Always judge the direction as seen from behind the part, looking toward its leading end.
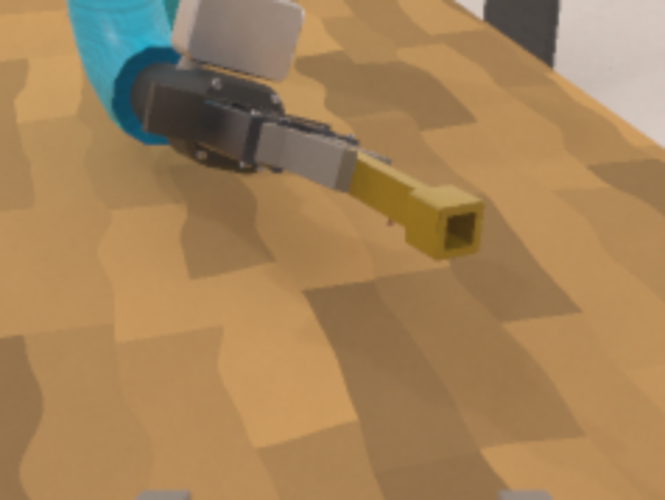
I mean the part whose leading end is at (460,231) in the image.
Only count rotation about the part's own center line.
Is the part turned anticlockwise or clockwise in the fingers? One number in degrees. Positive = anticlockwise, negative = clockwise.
-17
